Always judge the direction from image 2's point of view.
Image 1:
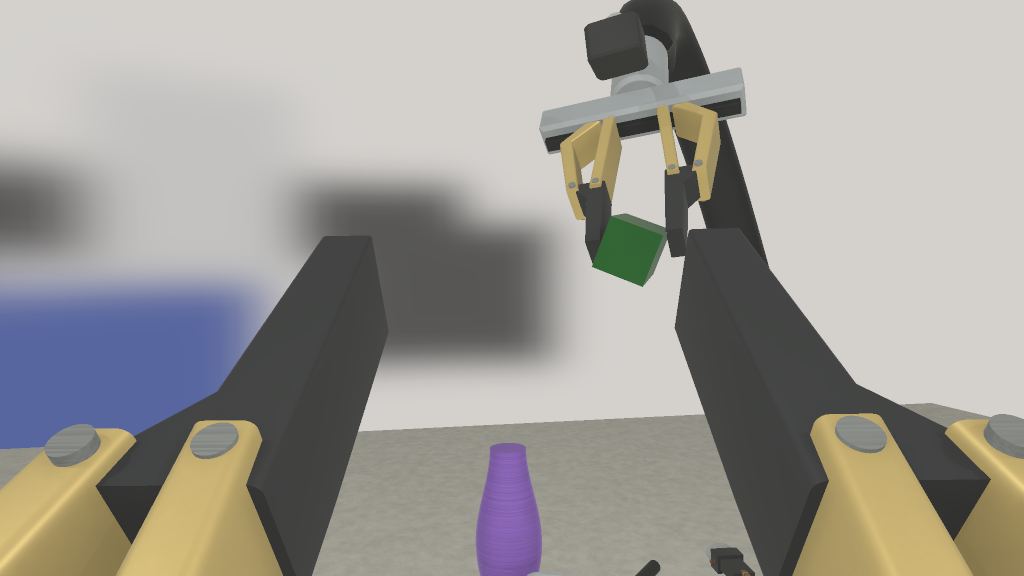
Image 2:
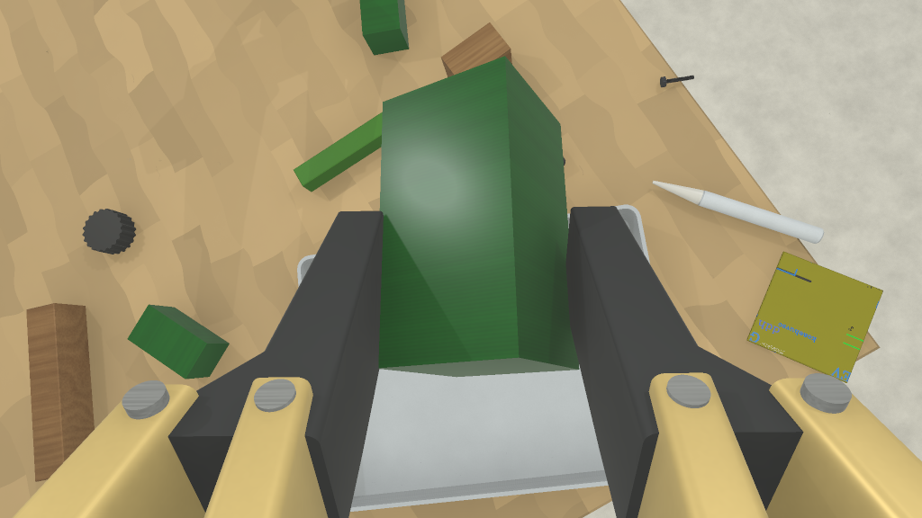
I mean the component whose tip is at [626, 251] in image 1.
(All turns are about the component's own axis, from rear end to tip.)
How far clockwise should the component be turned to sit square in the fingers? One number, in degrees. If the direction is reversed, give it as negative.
29
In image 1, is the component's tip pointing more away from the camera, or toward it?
toward
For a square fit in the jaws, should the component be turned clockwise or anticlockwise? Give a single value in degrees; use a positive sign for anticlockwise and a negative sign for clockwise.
-29
